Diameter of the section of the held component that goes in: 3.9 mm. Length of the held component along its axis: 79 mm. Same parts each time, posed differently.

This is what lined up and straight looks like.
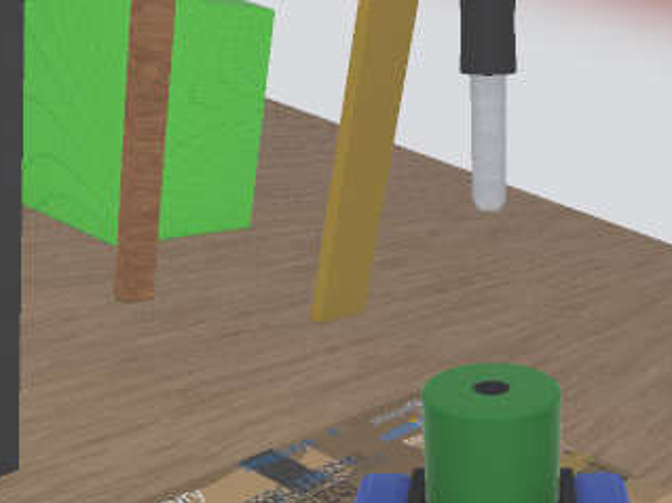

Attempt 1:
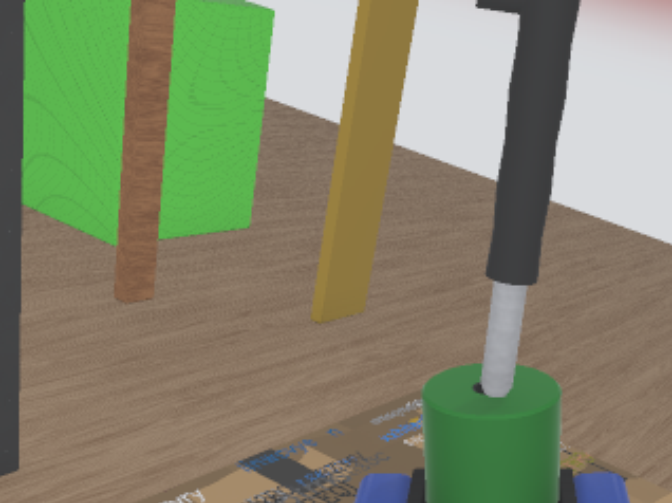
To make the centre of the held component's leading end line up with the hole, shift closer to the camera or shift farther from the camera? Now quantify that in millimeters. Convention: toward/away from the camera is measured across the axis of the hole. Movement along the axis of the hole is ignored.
3.6 mm farther

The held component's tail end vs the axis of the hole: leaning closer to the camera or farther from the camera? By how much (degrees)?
1 degree farther

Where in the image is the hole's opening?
(491, 387)

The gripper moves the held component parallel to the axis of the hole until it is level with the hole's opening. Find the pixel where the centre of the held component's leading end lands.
(495, 399)

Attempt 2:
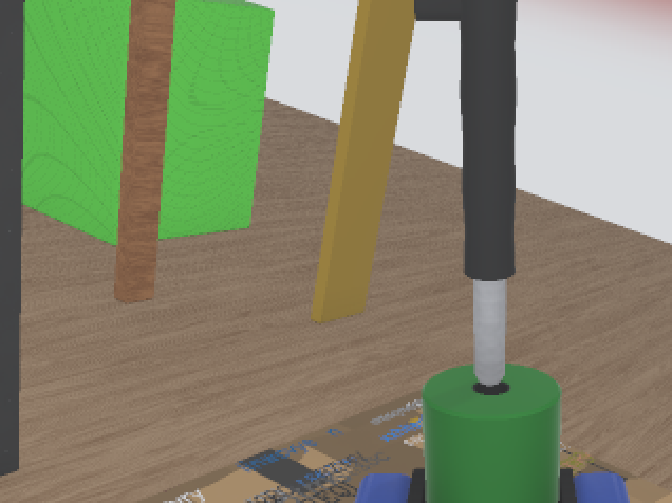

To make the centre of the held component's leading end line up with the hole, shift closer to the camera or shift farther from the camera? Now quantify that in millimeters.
1.7 mm closer

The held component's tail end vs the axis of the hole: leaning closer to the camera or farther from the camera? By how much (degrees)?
5 degrees closer

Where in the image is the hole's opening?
(491, 387)

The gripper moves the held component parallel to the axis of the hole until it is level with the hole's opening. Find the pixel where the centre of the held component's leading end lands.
(490, 382)

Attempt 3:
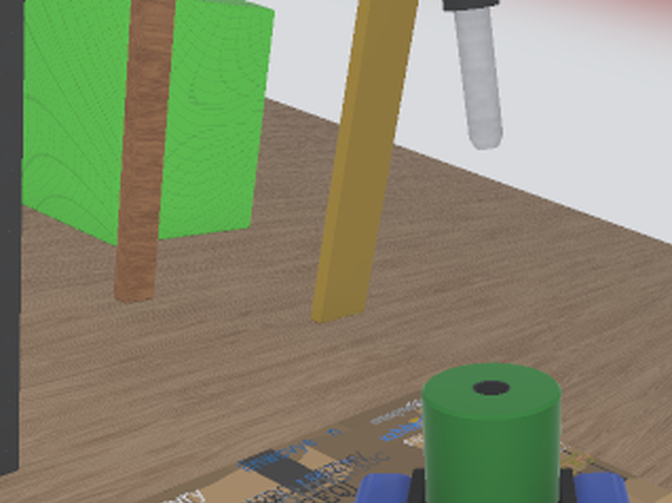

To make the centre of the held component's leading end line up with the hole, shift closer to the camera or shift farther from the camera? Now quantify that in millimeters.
2.7 mm closer

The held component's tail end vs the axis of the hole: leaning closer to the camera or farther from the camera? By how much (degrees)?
1 degree closer

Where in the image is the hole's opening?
(491, 387)

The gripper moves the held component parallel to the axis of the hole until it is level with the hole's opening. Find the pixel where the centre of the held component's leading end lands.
(489, 379)

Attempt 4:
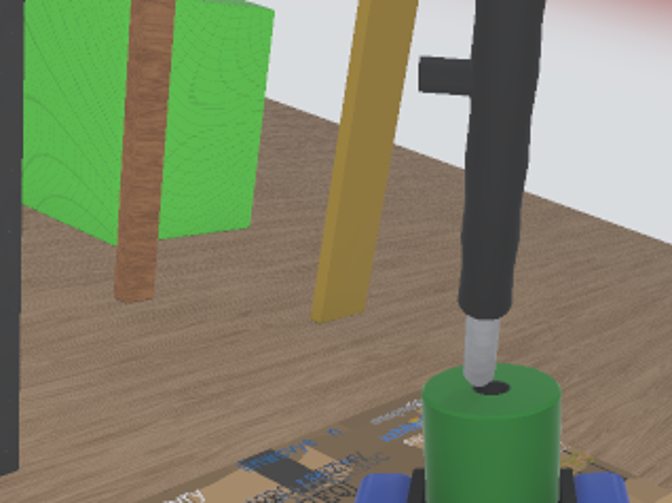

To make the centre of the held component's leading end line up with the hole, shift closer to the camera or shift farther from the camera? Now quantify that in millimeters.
0.1 mm farther

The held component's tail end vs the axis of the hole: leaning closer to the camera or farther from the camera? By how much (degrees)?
30 degrees closer

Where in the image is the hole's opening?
(491, 387)

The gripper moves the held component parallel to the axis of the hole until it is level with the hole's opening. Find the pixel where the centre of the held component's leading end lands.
(478, 388)

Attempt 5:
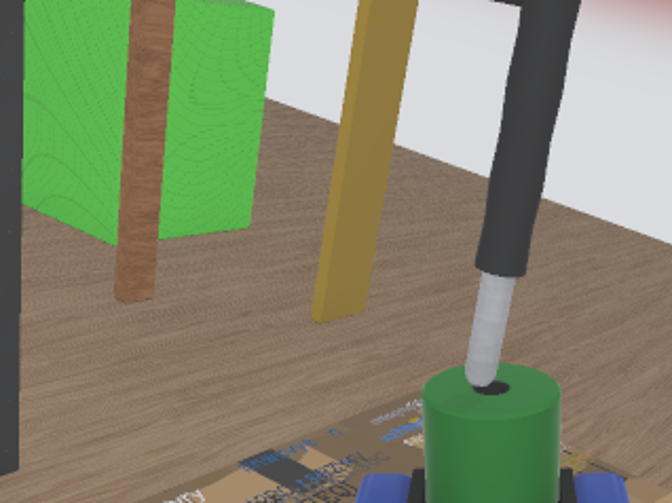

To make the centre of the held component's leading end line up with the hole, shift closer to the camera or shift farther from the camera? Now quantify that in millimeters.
2.0 mm farther

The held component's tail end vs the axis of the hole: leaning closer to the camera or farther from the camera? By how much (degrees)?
2 degrees closer

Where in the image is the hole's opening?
(491, 387)

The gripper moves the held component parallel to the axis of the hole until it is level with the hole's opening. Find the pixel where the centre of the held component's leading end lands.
(478, 394)

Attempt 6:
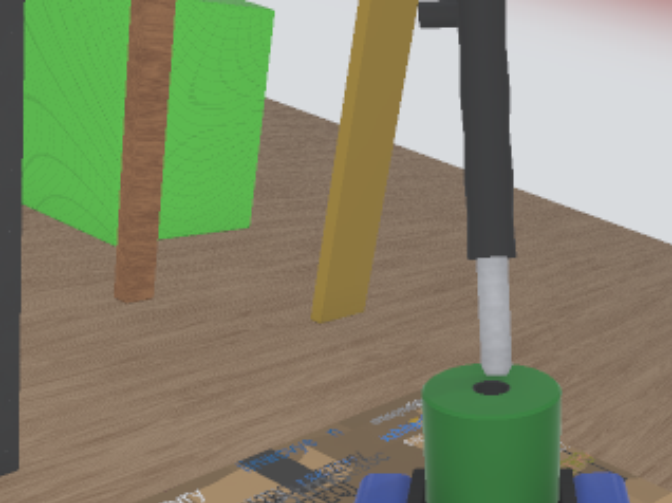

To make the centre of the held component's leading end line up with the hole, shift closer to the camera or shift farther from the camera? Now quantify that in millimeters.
2.7 mm closer

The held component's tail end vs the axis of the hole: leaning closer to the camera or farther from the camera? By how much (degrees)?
19 degrees farther

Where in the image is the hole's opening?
(491, 387)

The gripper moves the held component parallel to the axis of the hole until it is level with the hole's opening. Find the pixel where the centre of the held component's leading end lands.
(497, 379)

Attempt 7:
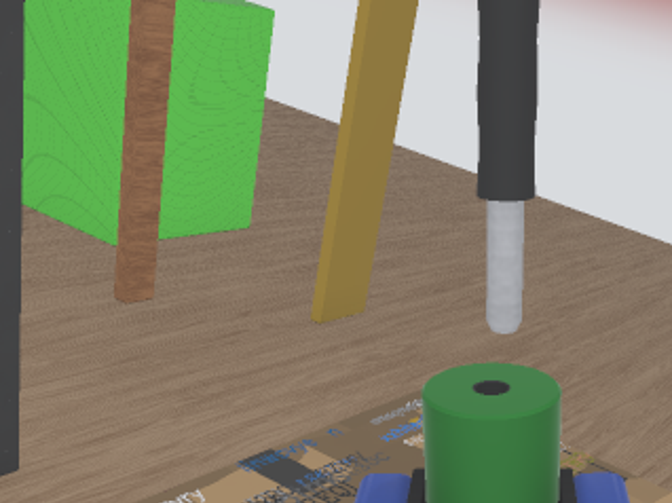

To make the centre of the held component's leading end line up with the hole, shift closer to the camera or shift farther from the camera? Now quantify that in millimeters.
10.6 mm farther

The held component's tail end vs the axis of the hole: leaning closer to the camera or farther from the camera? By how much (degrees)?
2 degrees farther

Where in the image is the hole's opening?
(491, 387)

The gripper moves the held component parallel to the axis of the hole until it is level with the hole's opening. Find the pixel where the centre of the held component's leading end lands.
(504, 423)
